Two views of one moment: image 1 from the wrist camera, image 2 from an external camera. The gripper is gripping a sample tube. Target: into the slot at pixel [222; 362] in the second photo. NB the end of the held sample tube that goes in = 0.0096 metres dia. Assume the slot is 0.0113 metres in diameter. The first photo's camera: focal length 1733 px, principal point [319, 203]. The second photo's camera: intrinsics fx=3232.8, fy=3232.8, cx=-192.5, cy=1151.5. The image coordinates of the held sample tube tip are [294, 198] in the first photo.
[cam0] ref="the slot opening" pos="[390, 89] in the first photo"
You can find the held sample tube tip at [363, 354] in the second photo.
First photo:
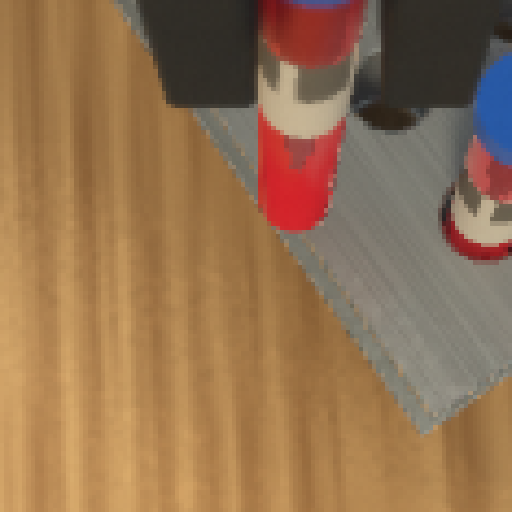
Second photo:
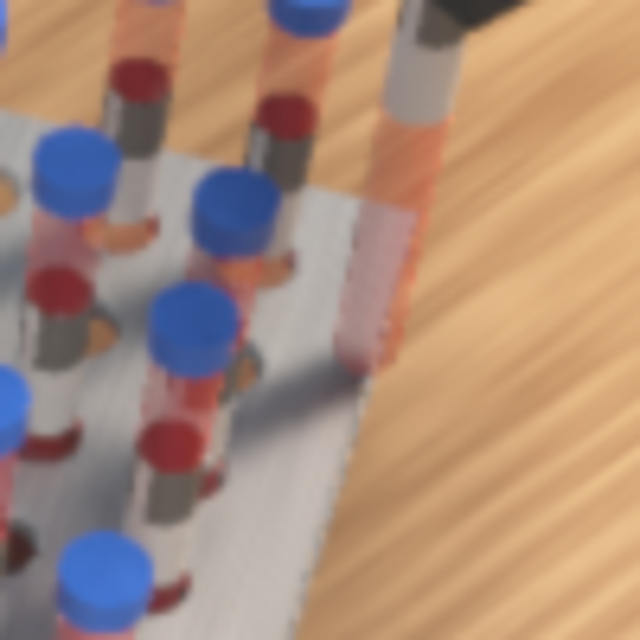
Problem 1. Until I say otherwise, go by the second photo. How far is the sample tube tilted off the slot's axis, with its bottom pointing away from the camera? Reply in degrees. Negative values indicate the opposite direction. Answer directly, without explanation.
-1.3
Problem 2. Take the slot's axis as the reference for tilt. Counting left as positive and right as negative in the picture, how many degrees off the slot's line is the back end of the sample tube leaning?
1.5°
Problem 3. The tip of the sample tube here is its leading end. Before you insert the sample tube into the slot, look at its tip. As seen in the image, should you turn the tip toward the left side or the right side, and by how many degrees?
The left side, 1.5 degrees
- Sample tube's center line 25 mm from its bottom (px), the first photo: [299, 148]
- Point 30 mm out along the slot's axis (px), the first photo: [401, 13]
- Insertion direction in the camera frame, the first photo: [0.00, 0.23, 0.97]
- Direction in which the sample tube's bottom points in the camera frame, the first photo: [-0.04, 0.23, 0.97]
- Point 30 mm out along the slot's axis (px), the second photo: [251, 210]
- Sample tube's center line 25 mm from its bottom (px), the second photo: [390, 224]
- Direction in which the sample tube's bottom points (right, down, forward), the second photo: [0.00, 0.51, 0.86]
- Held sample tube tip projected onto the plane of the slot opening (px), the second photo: [360, 367]
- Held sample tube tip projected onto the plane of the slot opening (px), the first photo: [295, 203]
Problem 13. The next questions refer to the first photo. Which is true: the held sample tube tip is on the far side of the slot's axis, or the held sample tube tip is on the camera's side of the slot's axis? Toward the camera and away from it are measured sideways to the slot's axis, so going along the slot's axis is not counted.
Camera's side
